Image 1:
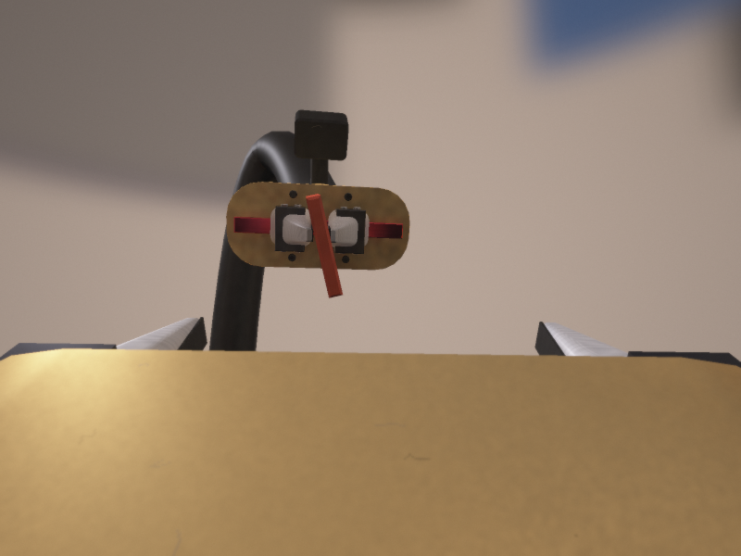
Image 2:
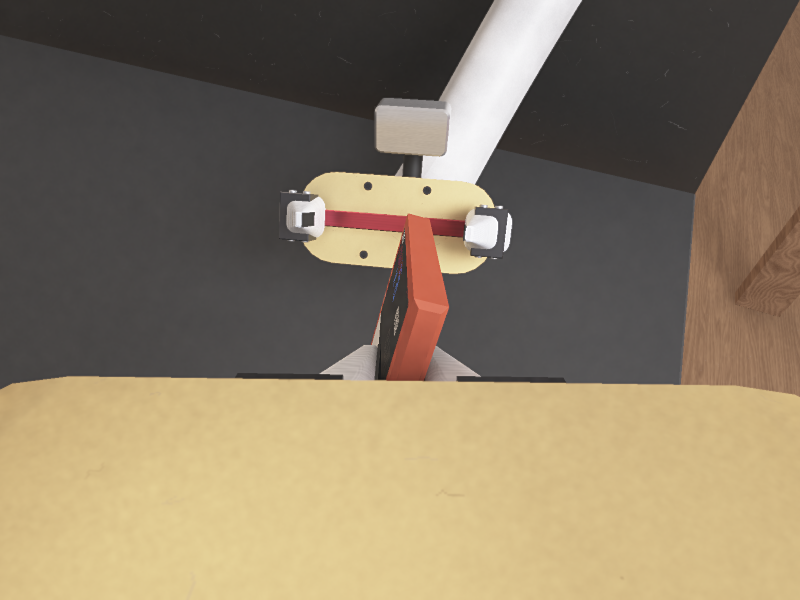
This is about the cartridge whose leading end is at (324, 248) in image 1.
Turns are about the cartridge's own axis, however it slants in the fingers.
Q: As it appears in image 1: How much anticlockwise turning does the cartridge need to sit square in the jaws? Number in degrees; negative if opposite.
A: -15

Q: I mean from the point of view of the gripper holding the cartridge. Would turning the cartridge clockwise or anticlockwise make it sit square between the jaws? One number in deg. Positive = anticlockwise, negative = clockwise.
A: +15
